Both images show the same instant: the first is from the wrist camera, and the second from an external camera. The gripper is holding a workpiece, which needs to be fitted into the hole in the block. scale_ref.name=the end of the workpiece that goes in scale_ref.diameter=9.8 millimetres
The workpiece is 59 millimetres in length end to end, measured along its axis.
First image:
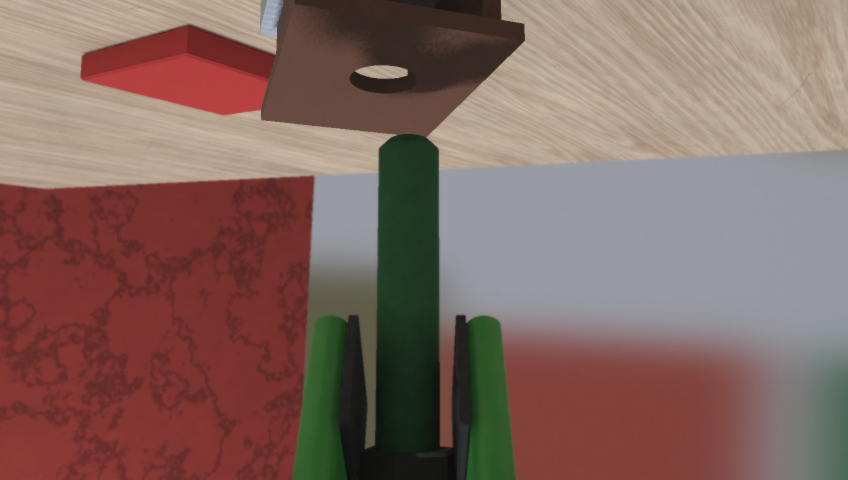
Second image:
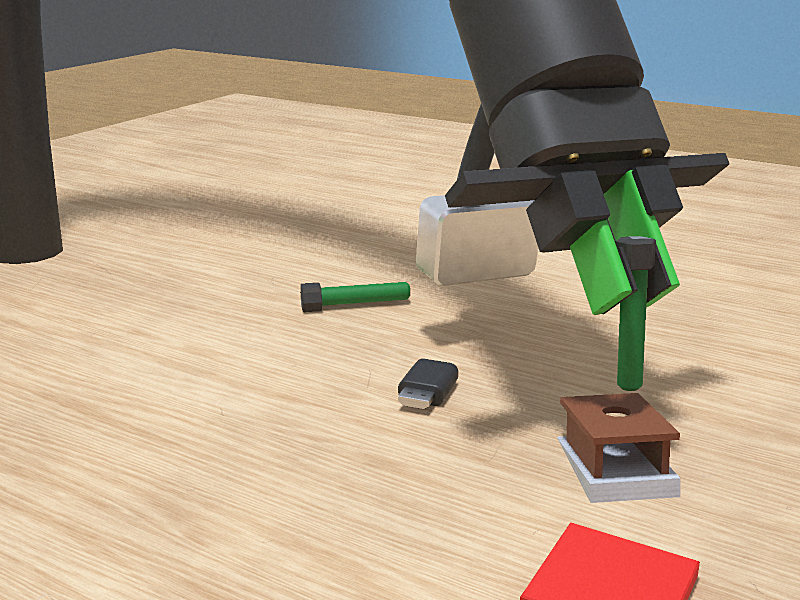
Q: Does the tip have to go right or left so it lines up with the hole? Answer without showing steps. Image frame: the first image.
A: Left
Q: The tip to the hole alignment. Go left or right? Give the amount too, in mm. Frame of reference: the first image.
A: 4.1 mm left
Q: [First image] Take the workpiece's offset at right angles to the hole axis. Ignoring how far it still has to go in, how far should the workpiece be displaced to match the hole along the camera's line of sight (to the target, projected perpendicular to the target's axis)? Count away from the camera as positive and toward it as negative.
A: -2.0 mm
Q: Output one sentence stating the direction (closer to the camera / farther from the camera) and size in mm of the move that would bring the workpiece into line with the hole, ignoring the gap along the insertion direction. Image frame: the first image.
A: Move it 2.0 mm closer to the camera.
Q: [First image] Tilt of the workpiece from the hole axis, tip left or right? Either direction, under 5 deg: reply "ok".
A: ok
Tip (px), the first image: (408, 140)
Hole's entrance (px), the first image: (383, 80)
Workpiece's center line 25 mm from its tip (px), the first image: (408, 293)
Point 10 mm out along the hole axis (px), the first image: (383, 138)
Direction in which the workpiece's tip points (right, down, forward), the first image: [0.00, -0.98, 0.18]
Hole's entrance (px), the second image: (616, 411)
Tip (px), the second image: (629, 388)
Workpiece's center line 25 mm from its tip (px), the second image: (632, 326)
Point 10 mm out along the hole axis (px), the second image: (617, 387)
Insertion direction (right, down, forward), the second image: [0.02, 0.97, 0.24]
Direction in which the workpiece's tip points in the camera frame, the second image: [0.02, 0.97, 0.24]
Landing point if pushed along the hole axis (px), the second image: (628, 411)
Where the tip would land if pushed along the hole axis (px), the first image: (409, 85)
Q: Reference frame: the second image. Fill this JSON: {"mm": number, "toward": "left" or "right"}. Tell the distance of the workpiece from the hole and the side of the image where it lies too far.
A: {"mm": 4.5, "toward": "right"}
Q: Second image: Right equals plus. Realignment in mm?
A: -4.5 mm
